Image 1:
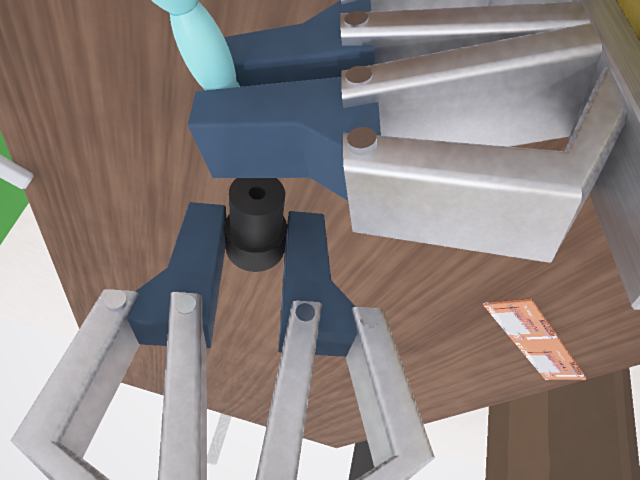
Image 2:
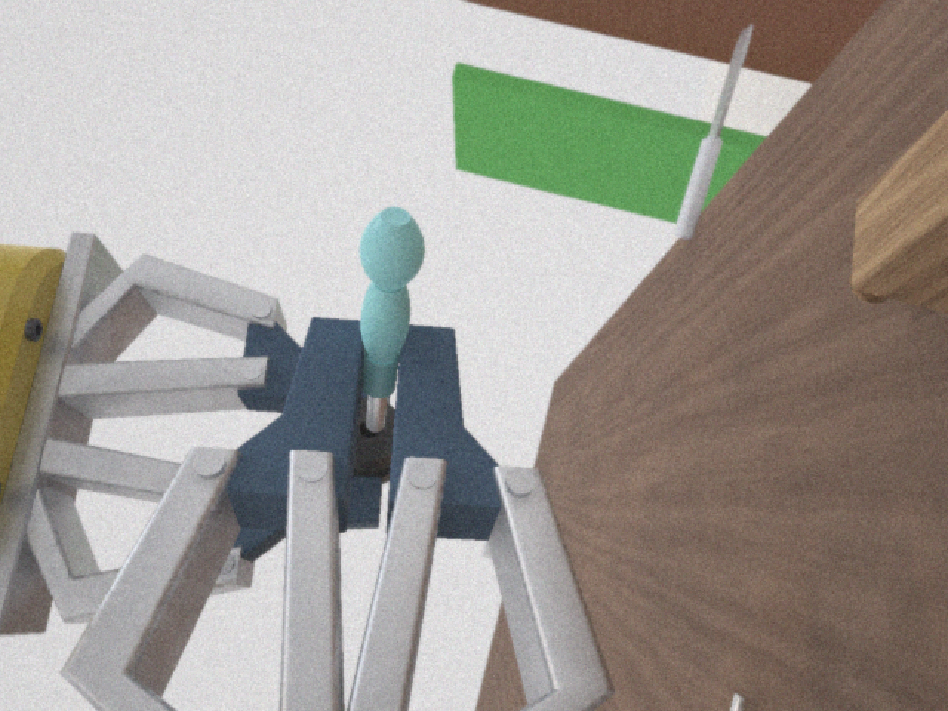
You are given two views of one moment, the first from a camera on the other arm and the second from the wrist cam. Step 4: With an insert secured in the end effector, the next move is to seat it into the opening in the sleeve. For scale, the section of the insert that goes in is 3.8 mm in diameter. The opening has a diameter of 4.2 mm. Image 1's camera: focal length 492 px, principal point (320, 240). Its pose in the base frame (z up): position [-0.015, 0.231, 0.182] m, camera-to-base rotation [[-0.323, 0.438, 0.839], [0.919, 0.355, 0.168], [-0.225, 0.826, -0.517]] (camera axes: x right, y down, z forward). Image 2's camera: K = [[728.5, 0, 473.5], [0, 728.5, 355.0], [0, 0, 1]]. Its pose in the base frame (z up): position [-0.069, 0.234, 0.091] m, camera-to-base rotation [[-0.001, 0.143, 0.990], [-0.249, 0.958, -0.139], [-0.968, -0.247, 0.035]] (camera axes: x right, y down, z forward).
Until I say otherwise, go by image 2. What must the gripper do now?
Swing the insert's rear end 3° left and 21° down in the image, pivoting on its tip. Move the insert 1 mm left and 1 mm up in the image. Then guide it straight in.
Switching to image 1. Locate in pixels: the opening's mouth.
(257, 192)
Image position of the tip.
(262, 170)
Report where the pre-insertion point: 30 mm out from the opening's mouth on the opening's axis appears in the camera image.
(260, 94)
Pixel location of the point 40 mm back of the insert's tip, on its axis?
(184, 8)
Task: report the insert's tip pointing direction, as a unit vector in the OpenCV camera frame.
[0.24, 0.58, 0.78]
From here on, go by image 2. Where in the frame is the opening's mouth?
(369, 428)
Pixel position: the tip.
(375, 425)
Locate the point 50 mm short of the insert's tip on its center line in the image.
(393, 235)
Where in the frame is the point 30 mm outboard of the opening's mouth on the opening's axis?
(365, 386)
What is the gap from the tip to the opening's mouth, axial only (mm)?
7 mm
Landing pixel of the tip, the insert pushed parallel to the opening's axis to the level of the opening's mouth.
(375, 433)
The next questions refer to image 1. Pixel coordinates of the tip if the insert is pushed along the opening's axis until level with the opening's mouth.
(261, 189)
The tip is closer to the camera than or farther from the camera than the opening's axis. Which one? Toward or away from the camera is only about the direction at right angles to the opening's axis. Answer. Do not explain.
farther
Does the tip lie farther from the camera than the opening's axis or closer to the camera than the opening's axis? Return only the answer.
farther
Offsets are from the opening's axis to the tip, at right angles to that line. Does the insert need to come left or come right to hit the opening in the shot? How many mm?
Left, 1 mm
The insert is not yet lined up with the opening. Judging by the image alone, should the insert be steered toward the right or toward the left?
Toward the left
